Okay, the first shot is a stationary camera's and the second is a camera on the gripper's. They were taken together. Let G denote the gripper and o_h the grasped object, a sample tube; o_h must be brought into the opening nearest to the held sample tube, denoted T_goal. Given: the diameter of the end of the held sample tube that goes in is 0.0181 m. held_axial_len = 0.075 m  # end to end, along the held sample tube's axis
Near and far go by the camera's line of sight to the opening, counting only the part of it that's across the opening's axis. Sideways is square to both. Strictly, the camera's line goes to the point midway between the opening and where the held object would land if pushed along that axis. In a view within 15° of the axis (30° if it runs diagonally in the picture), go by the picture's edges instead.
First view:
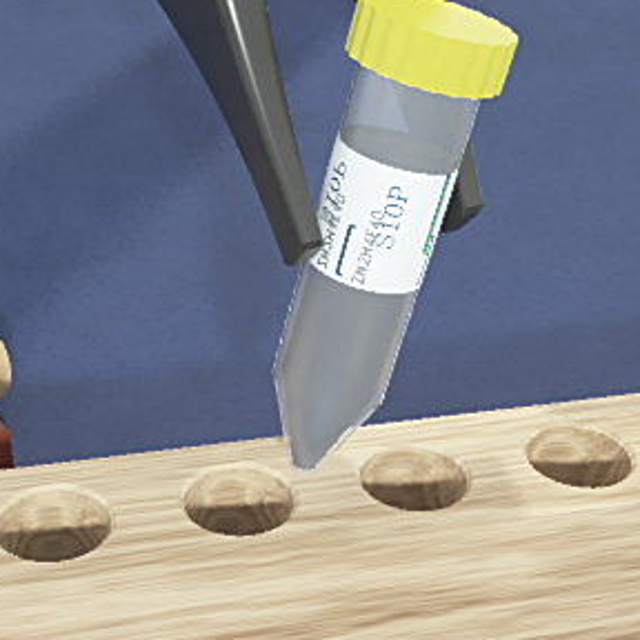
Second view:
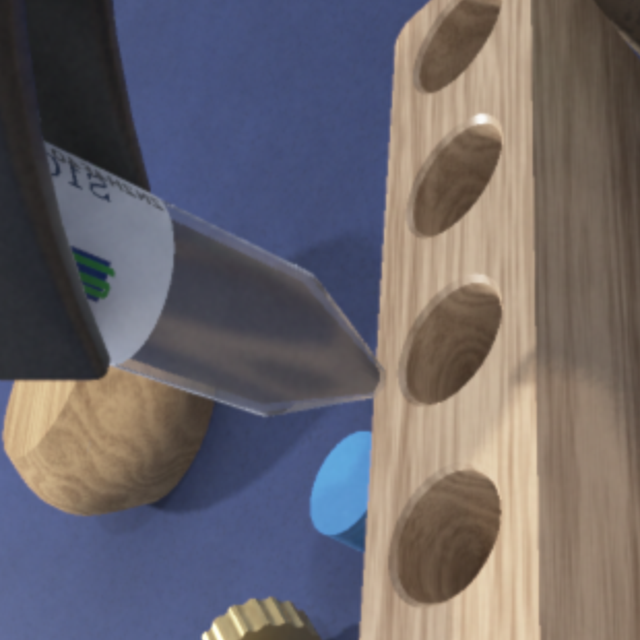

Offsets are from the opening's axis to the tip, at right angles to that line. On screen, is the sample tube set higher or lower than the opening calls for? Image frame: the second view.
lower
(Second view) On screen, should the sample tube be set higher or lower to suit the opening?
higher
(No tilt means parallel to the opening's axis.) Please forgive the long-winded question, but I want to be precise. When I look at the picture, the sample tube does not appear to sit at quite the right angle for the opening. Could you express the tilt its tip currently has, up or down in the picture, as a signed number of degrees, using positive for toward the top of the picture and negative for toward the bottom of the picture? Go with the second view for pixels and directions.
+8°
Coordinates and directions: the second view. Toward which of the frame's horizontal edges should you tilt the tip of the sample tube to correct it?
Toward the bottom edge
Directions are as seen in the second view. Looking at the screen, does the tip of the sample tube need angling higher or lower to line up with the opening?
Lower
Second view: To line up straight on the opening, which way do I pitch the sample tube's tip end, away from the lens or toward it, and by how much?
Toward the lens, 11°
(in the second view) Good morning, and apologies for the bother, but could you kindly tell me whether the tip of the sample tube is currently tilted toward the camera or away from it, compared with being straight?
Away
